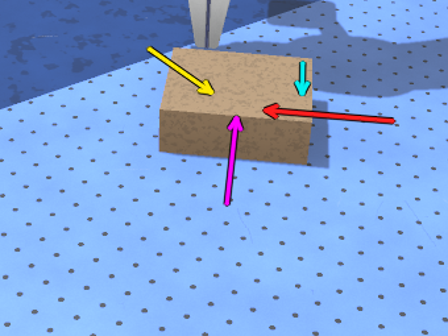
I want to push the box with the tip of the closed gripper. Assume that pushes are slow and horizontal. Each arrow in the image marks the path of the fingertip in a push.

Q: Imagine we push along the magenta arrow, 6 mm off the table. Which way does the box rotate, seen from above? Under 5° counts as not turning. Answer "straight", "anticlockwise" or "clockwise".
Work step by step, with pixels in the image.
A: The push goes from [226, 203] to [236, 118].
In the image, it goes mostly up.
The center of mass is at [237, 103]. Projected to the push's height, it's at [236, 115].
The push's line passes through the center of mass.
Pushing up, through the center of mass, slides it with almost no turn.
Answer: straight
